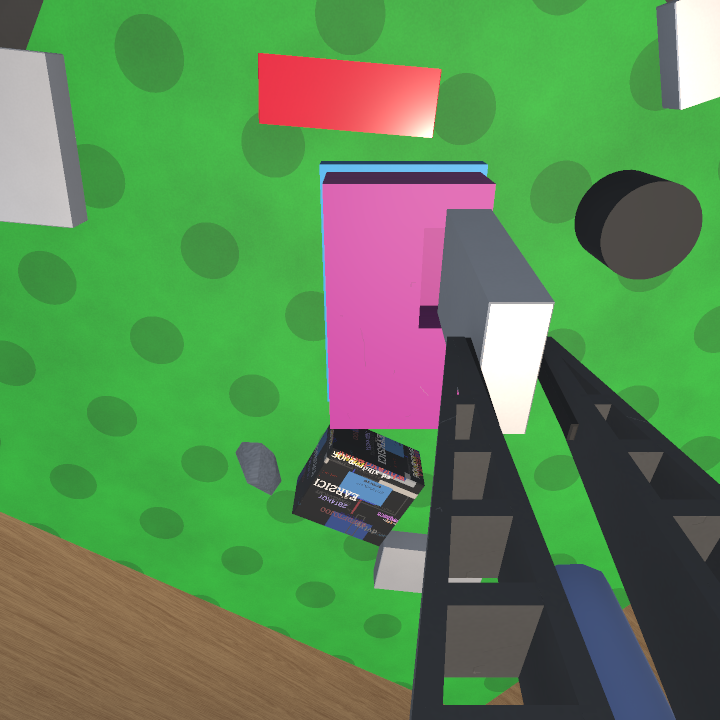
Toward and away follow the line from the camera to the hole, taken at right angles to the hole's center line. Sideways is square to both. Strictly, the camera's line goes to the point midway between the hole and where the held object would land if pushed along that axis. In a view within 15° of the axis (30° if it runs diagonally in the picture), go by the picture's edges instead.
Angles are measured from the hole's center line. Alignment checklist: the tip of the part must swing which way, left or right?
left
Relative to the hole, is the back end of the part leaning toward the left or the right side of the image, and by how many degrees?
Toward the left side, 2 degrees
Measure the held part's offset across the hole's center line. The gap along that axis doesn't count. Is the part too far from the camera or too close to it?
Too close to the camera, by 15 mm.
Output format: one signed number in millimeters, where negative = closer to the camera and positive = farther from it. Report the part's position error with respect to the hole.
-15
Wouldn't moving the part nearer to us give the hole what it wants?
No
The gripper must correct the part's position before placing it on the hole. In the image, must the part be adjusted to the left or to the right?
To the left
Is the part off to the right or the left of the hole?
It's off to the right.
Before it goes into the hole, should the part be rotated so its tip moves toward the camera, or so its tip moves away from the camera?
It should be rotated so its tip moves away from the camera.
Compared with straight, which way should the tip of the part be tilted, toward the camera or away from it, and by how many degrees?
Away from the camera, 4°
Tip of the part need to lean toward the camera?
No
